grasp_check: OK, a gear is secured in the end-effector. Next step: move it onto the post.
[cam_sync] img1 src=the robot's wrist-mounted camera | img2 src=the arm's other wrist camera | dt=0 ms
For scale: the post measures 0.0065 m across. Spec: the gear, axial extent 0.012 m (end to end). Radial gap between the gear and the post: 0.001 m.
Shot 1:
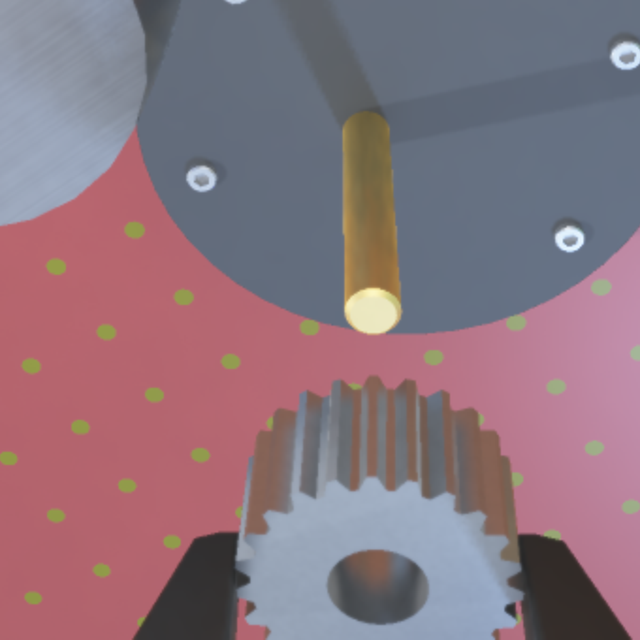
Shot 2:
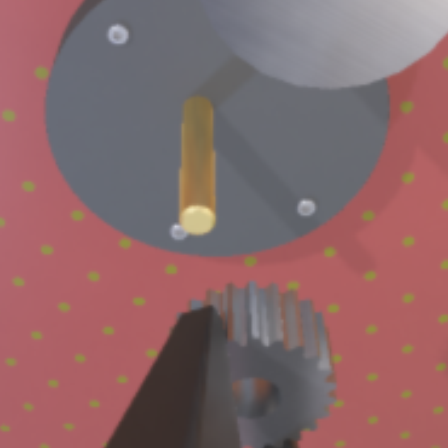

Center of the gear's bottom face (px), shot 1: [379, 480]
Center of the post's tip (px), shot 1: [373, 314]
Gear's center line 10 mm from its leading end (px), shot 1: [378, 569]
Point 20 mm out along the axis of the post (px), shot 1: [378, 442]
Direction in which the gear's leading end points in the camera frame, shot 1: [0.07, -0.40, 0.91]
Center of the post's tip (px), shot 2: [197, 222]
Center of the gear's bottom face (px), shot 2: [248, 341]
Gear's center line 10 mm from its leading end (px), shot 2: [250, 389]
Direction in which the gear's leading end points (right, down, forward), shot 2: [0.02, -0.39, 0.92]
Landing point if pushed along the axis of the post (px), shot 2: [240, 205]
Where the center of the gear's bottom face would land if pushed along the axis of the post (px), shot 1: [370, 254]

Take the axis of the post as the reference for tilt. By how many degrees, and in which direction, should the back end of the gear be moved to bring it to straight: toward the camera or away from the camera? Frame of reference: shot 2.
2°, away from the camera

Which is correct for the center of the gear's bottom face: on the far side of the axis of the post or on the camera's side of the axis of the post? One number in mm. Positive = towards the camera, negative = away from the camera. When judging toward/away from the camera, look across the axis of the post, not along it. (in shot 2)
+3.5

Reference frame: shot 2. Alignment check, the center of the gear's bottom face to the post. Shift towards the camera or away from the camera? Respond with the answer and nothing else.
Away
